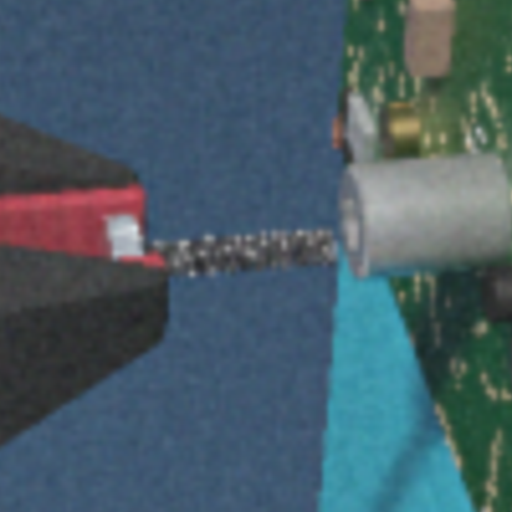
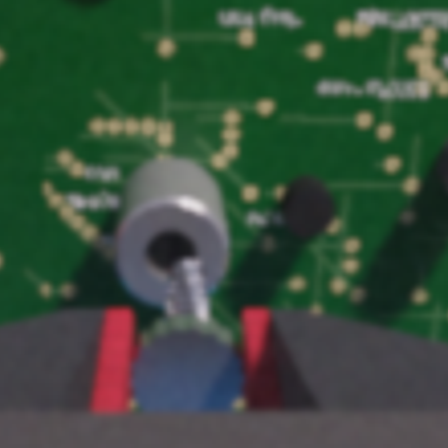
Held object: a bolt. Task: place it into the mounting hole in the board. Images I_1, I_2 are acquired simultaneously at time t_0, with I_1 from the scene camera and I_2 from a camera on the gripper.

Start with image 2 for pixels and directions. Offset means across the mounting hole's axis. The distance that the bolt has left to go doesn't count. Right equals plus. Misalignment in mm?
1.5 mm
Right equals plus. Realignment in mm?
-1.5 mm
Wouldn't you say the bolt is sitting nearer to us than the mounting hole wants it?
No
